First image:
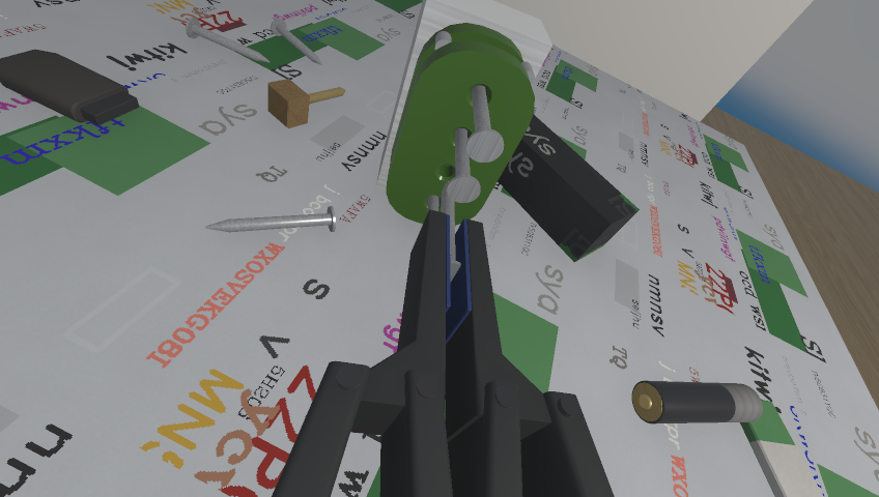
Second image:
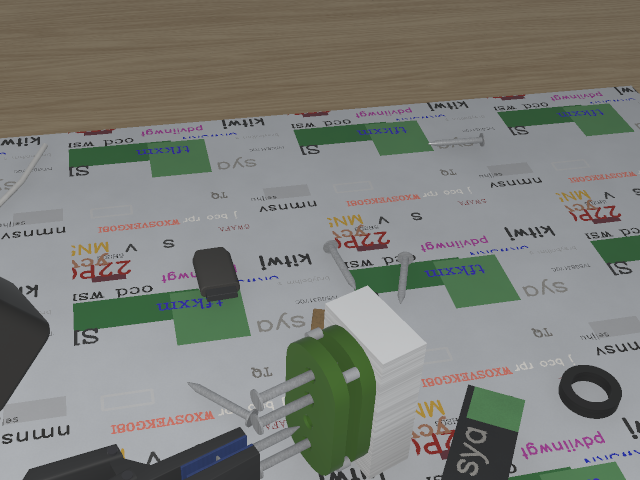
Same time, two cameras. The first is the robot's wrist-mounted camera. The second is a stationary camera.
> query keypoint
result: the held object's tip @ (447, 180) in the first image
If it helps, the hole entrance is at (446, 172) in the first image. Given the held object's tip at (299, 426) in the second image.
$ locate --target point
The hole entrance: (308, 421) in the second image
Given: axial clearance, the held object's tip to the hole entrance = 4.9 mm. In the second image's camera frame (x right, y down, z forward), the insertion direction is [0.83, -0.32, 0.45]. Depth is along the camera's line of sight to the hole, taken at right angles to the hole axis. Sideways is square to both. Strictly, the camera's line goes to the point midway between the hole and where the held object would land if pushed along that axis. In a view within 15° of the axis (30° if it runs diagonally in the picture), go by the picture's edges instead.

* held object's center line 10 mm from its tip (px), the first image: (447, 199)
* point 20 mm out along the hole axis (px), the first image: (446, 210)
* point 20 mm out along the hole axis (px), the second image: (270, 440)
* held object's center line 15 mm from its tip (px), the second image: (270, 440)
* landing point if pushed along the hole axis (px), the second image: (308, 422)
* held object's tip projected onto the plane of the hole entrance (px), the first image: (447, 172)
